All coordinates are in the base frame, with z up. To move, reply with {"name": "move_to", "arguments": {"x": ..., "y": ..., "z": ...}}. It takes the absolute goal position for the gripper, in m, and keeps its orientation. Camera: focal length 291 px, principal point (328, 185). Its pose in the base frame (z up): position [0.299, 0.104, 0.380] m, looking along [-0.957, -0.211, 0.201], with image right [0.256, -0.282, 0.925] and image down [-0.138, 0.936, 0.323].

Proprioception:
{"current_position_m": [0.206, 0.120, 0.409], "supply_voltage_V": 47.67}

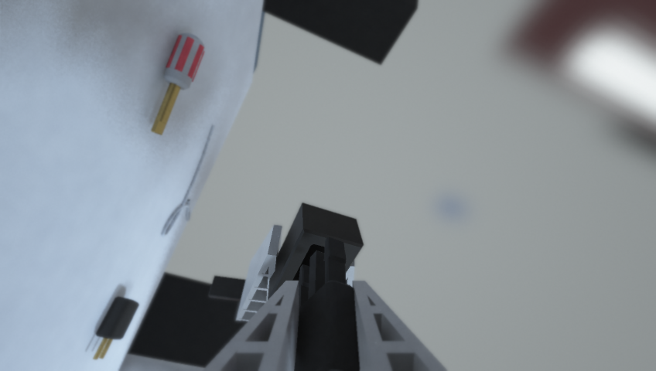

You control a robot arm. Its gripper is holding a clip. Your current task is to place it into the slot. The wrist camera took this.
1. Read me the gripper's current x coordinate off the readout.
0.206 m
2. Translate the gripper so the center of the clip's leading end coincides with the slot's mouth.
{"name": "move_to", "arguments": {"x": 0.188, "y": 0.126, "z": 0.410}}
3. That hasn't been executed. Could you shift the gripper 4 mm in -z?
{"name": "move_to", "arguments": {"x": 0.206, "y": 0.120, "z": 0.405}}
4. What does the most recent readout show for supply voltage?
47.67 V
